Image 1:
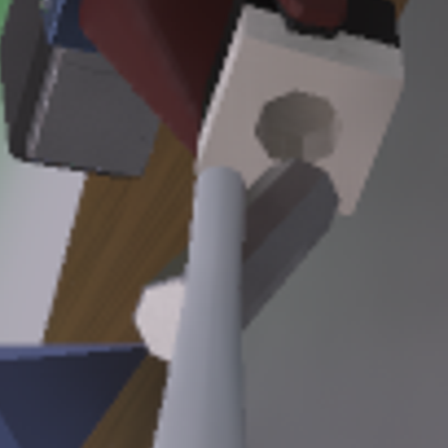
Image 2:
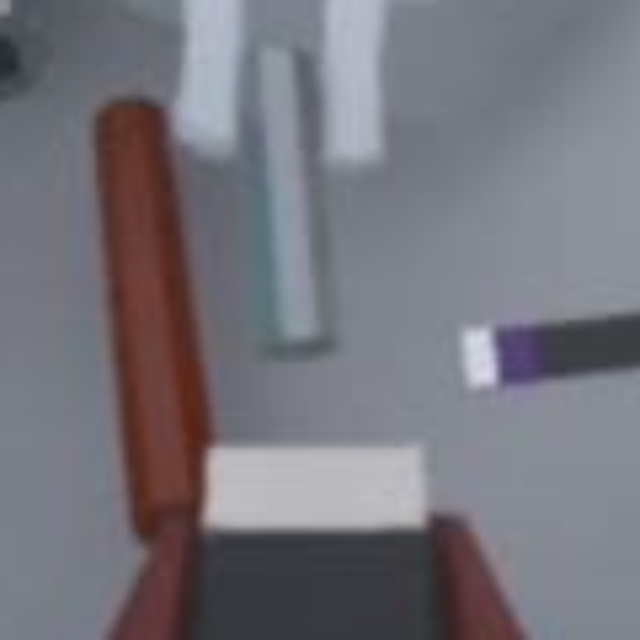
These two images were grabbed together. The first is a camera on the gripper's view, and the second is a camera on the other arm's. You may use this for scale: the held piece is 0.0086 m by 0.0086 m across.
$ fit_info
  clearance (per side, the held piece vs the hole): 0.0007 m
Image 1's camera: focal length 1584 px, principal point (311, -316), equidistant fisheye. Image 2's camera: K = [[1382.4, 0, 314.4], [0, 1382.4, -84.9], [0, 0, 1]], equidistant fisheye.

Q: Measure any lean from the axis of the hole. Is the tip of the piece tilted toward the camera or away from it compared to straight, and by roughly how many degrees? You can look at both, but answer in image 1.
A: Away from the camera, 11°
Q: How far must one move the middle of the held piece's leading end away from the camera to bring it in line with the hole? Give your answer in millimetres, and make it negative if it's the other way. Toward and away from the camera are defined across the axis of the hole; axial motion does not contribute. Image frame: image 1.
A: 1.6
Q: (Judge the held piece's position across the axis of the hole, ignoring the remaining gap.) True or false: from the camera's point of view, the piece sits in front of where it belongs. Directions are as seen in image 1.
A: True
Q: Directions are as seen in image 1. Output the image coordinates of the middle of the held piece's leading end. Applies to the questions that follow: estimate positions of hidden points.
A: (300, 196)
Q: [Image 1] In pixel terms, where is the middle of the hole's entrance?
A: (298, 129)
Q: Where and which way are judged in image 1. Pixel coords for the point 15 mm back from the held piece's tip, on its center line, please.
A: (254, 246)
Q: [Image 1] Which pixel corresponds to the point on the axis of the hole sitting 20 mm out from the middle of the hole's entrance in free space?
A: (299, 219)
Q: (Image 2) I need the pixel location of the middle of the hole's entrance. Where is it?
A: (315, 497)
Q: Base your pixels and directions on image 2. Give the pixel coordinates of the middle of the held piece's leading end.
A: (300, 351)
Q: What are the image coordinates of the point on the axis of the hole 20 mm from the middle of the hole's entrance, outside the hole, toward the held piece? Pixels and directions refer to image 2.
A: (315, 337)
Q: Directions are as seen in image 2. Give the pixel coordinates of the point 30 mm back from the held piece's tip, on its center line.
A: (279, 100)
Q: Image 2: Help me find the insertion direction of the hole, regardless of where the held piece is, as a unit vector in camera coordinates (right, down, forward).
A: [0.00, 0.60, -0.80]
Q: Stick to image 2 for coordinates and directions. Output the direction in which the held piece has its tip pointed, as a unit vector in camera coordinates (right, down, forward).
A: [0.09, 0.84, -0.53]
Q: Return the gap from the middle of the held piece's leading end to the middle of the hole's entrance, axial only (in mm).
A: 17.9 mm
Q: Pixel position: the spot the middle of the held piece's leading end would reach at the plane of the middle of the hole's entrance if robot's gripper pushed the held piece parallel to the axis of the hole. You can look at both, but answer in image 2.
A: (299, 495)
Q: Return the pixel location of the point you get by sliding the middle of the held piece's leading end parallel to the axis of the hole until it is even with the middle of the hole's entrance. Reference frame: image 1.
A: (299, 117)
